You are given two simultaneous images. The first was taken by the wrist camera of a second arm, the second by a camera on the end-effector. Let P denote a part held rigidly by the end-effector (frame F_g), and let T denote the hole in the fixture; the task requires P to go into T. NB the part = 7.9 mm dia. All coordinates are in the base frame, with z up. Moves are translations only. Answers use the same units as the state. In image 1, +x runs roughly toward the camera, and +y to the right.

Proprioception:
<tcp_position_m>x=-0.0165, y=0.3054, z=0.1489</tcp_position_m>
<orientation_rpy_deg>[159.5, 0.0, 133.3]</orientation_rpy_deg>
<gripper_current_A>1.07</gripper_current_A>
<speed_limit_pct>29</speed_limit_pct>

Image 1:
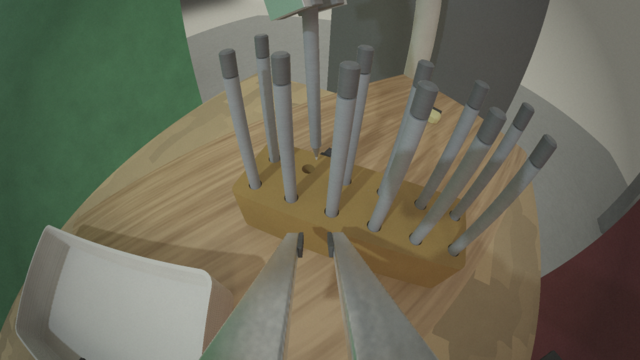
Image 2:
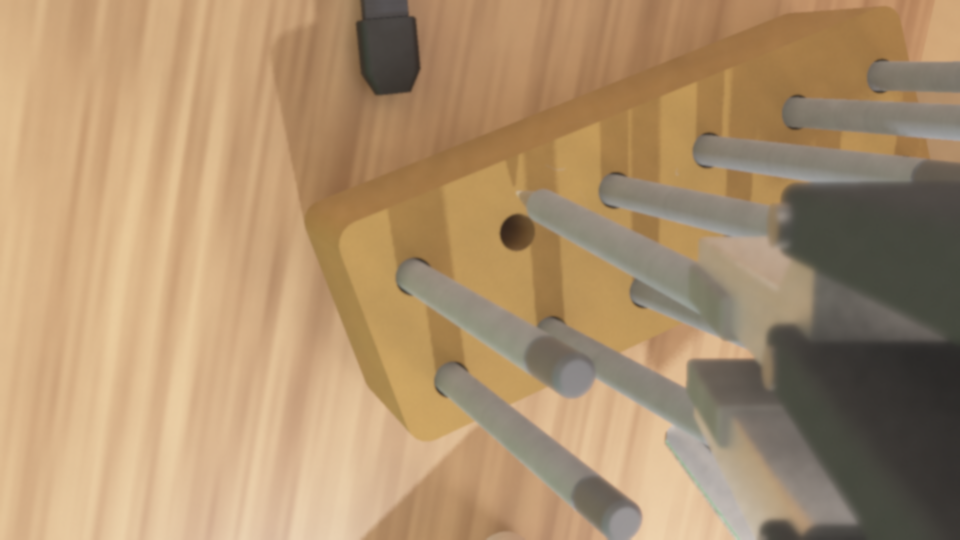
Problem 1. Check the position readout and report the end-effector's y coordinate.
0.3054 m
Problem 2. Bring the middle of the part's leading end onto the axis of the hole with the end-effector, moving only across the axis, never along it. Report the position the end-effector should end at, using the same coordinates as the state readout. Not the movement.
x=-0.0090, y=0.2985, z=0.1489
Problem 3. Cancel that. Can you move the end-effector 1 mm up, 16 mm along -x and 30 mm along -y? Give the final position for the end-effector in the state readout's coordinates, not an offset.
x=-0.0325, y=0.2754, z=0.1499
